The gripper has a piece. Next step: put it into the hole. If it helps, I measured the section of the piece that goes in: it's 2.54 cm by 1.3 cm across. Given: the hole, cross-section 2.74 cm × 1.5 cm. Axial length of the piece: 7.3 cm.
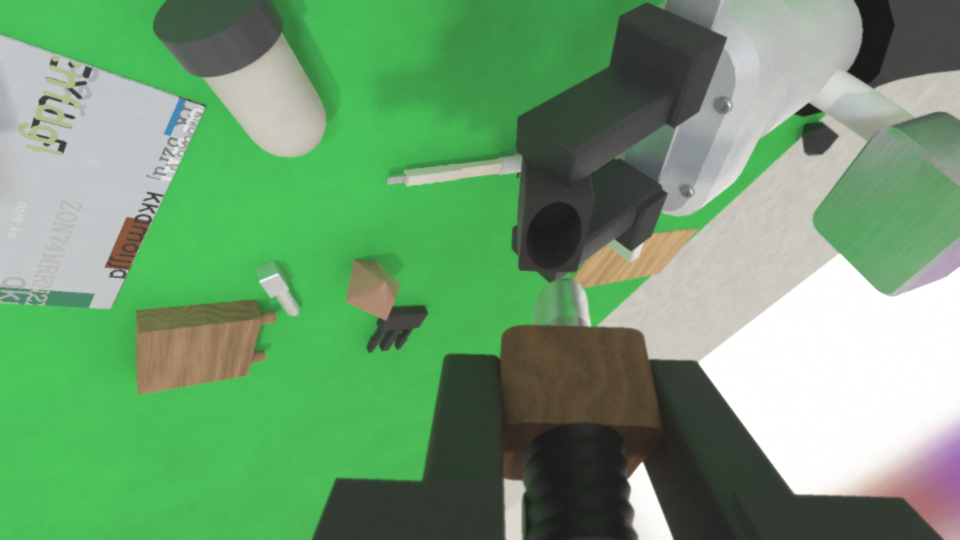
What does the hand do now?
It's lined up and straight, so slide it straight in.
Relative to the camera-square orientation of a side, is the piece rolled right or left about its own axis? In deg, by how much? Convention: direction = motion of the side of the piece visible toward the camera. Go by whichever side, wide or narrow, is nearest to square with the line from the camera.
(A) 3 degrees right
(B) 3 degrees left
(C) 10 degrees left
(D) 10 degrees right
D
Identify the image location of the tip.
[559, 307]
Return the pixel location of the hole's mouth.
[553, 238]
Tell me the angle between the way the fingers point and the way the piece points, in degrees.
31
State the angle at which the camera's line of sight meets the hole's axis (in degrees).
48
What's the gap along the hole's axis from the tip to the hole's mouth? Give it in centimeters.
2.3 cm
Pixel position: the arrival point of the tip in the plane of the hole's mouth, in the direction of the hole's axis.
[553, 238]
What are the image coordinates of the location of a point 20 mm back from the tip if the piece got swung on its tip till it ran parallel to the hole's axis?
[565, 382]
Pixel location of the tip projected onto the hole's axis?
[559, 307]
